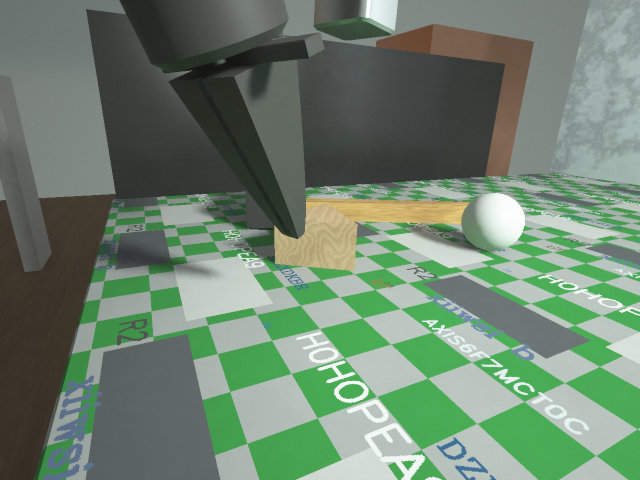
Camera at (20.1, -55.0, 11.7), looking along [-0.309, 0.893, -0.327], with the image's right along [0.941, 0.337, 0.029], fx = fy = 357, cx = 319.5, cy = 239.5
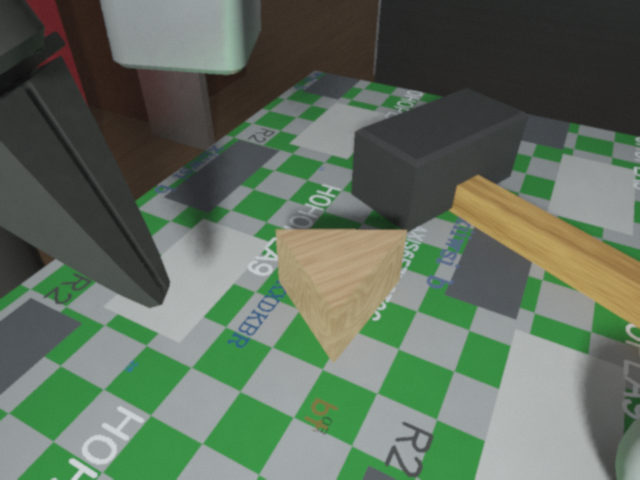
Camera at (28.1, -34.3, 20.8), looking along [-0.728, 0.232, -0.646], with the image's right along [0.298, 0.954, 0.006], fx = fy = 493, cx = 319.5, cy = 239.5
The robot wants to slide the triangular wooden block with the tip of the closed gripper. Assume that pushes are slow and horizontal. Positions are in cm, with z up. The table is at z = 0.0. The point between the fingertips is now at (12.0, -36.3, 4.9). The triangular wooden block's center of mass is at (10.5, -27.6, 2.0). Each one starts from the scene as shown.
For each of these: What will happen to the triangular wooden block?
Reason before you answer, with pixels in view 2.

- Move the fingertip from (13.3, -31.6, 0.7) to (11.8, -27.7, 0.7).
Center of mass: (338, 281)
Path: (280, 353) to (344, 314)
Looking along the push, its line passes 1.2 cm right of the center of mass.
Pushing on the right turns it counterclockwise.
Answer: It slides, and turns counterclockwise by about 15° (seen from above).

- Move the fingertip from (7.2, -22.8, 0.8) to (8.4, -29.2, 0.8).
Center of mass: (338, 281)
Path: (392, 242) to (299, 276)
Looking along the push, its line passes 2.3 cm right of the center of mass.
Pushing on the right turns it counterclockwise.
Answer: It slides, and turns counterclockwise by about 20° (seen from above).

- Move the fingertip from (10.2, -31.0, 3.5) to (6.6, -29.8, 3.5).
Center of mass: (338, 281)
Path: (274, 269) to (279, 222)
Looking along the push, its line passes 3.3 cm left of the center of mass.
Pushing on the left turns it clockwise.
Answer: It slides, and turns clockwise by about 5° (seen from above).
